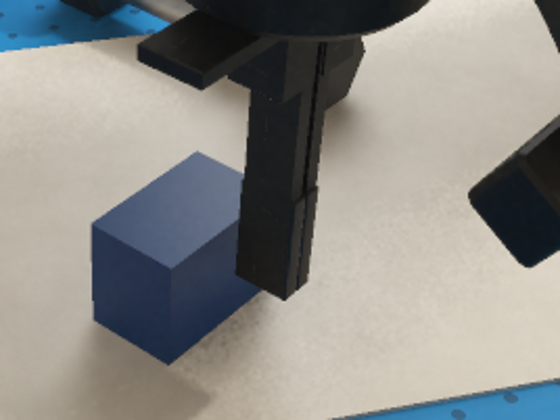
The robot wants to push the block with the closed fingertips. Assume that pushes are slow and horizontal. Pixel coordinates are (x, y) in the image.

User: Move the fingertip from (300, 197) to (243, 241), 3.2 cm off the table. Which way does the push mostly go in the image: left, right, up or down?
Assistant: left

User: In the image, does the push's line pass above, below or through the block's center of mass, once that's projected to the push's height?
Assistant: Below it

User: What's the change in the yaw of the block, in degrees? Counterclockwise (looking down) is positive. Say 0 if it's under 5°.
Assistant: -13
